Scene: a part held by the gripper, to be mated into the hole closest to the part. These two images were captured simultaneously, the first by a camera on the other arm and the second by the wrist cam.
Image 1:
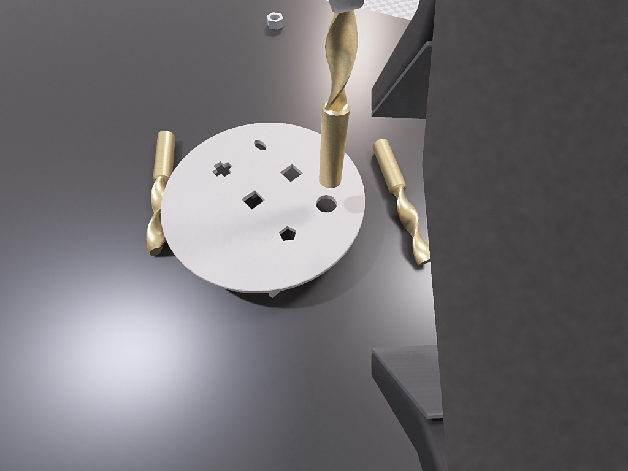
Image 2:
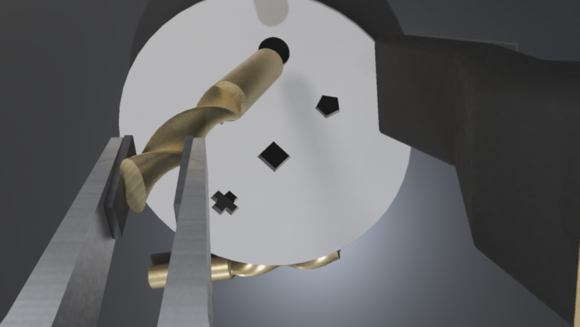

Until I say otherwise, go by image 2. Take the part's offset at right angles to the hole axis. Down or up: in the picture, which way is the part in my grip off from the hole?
up
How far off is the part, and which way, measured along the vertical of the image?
1.0 mm toward the top
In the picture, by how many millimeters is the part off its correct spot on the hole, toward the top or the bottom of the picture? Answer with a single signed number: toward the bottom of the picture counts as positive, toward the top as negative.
-1.0 mm
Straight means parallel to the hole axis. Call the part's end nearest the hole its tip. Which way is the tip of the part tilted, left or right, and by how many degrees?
Right, 9 degrees
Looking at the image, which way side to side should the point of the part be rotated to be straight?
Left
